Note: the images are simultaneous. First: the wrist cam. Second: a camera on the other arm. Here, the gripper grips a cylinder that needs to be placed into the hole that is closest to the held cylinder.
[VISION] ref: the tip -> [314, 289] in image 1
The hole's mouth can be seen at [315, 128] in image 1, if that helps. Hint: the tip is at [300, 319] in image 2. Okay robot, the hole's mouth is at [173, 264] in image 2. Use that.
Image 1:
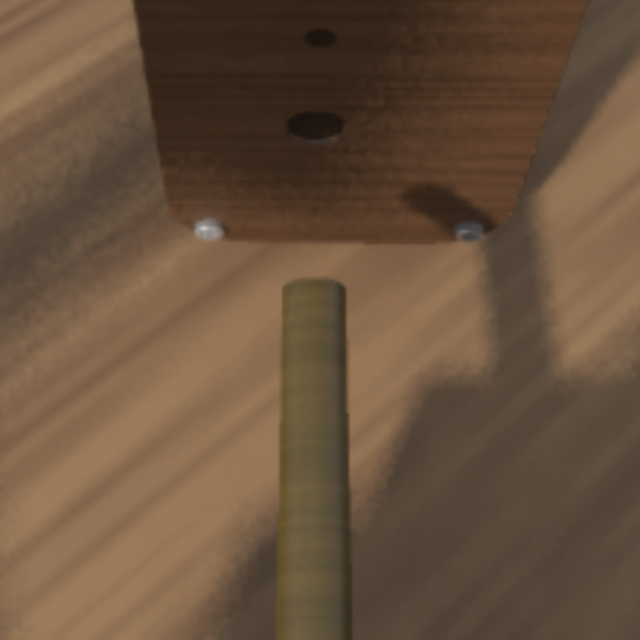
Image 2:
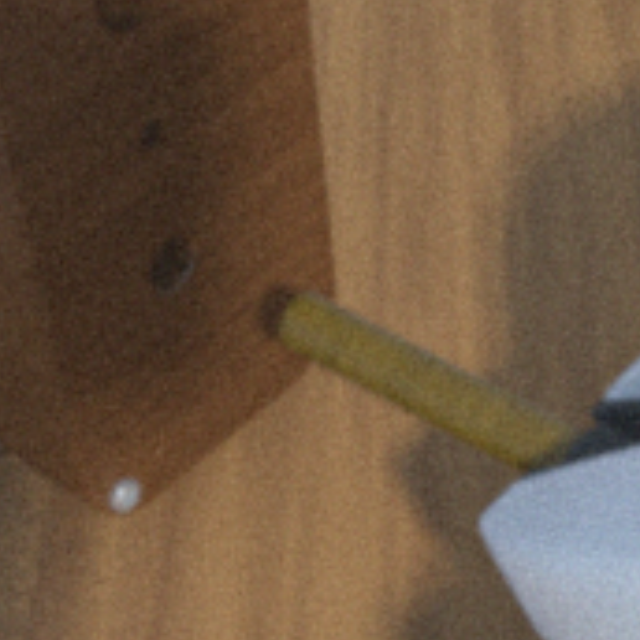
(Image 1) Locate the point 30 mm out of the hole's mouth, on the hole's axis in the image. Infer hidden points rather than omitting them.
[315, 384]

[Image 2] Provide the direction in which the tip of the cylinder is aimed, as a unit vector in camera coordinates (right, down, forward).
[-0.75, -0.35, 0.56]

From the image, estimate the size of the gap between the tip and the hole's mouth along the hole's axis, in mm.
20.9 mm

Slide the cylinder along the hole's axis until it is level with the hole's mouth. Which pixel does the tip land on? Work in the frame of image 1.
[314, 117]

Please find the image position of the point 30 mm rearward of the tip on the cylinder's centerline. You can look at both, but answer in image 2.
[516, 432]

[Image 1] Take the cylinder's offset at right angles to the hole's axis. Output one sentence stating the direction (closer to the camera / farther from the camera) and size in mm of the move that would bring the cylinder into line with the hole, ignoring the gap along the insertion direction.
Move it 2.5 mm farther from the camera.

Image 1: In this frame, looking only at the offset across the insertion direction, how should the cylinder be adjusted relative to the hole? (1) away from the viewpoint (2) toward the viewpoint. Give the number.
1

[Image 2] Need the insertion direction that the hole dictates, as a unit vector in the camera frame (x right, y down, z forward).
[-0.75, -0.36, 0.56]

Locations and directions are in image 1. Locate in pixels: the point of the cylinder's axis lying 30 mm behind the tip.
[314, 611]

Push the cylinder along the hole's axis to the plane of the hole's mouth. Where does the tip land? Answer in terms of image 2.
[169, 250]

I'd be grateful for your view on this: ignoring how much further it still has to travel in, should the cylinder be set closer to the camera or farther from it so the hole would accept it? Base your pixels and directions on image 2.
farther

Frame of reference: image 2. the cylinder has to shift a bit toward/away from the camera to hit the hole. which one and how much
away, 2.1 mm
